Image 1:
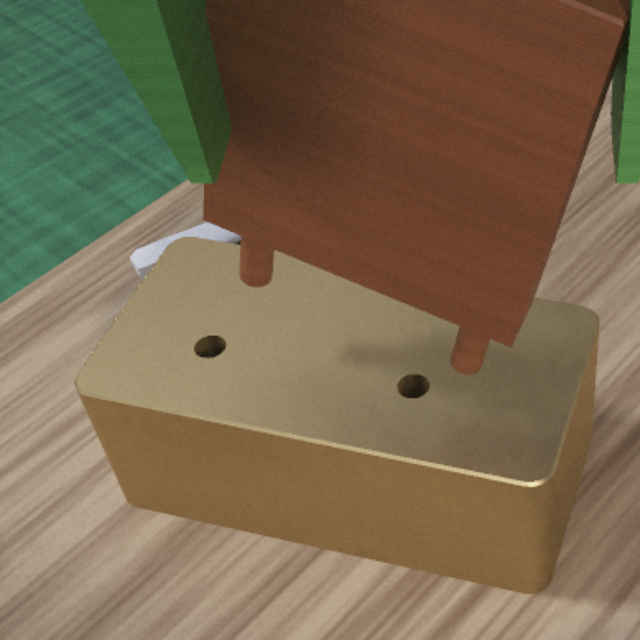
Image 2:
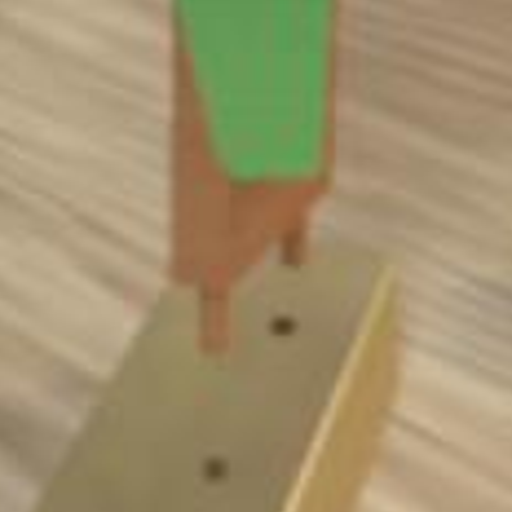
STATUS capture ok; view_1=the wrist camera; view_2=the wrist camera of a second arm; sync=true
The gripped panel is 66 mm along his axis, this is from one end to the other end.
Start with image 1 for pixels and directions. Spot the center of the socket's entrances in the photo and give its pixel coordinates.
x=310, y=366
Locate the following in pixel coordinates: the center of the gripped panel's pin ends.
x=360, y=321
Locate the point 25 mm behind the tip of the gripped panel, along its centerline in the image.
x=381, y=200
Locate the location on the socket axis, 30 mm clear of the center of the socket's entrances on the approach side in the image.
x=278, y=218
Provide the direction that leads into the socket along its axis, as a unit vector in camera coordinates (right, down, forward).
[0.00, 0.66, 0.75]
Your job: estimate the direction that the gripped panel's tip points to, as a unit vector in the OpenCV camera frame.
[-0.23, 0.59, 0.77]
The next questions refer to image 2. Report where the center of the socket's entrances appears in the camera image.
x=250, y=393
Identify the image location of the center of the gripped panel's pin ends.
x=255, y=304
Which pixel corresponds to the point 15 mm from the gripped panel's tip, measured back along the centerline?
x=257, y=219
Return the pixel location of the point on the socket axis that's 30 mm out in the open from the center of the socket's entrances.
x=238, y=243
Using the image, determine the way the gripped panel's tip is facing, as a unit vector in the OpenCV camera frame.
[-0.03, 0.98, 0.18]
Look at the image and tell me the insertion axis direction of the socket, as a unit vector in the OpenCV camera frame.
[0.05, 0.92, 0.40]
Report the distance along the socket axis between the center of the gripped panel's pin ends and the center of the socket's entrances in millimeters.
10.7 mm
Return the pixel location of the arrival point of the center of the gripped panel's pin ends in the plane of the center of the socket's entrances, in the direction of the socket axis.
x=259, y=355
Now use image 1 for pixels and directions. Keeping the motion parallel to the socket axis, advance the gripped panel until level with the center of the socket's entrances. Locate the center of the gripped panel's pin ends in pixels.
x=367, y=369
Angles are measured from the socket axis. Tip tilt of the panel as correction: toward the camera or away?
As correction, the tip should be tilted 7° toward the camera.
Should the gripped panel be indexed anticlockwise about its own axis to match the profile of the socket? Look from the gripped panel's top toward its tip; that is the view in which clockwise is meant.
Yes
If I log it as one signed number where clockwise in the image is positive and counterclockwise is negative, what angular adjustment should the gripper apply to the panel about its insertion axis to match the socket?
-3°
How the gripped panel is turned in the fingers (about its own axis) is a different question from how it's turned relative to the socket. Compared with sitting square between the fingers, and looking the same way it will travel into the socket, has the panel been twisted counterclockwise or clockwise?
clockwise
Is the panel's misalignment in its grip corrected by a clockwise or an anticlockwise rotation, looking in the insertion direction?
Anticlockwise
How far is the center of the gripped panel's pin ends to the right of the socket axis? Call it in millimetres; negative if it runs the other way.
8.8
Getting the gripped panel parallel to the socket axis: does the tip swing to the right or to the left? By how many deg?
12° right
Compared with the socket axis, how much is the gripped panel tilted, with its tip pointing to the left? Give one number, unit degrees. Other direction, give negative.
12
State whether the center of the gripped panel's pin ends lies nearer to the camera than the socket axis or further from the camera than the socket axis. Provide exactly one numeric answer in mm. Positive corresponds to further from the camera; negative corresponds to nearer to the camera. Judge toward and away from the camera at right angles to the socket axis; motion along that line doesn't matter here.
-2.9
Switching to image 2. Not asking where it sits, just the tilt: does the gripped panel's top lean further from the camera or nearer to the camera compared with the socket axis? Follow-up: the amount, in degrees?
13° further
